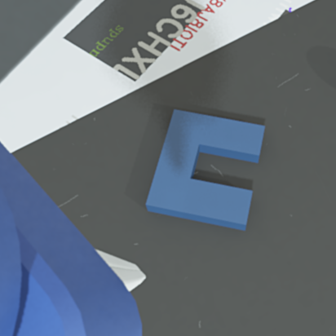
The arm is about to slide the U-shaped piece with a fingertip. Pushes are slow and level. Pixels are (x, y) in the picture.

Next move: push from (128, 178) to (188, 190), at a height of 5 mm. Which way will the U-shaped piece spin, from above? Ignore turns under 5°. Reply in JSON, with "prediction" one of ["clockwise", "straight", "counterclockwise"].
{"prediction": "counterclockwise"}
